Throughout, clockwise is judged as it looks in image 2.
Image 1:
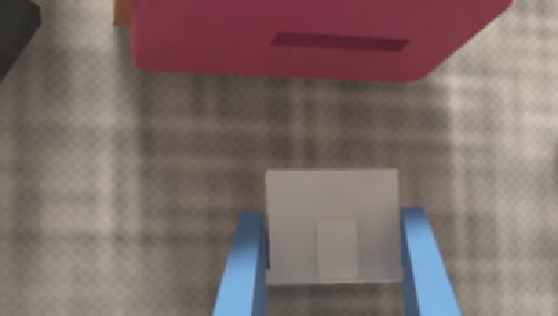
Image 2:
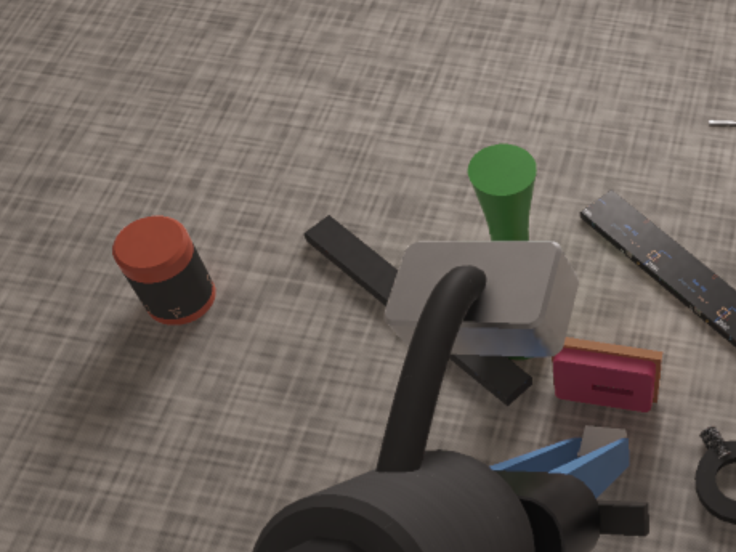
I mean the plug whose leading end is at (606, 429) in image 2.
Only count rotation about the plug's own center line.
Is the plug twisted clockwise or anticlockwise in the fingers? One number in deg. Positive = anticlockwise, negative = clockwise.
-9
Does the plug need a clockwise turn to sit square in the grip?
no
